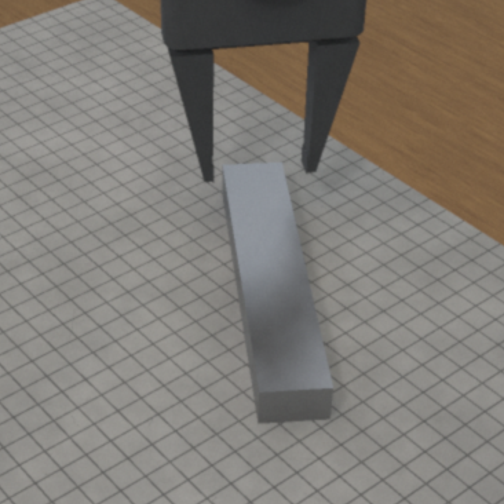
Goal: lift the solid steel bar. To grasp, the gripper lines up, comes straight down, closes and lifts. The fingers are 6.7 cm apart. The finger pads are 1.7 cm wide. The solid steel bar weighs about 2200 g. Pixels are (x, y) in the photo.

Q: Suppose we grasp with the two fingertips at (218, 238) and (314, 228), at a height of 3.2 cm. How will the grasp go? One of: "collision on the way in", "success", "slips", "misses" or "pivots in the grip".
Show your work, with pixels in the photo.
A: Way in: clear.
Between the pads: nothing. They close 0.4 cm short of it.
Answer: misses
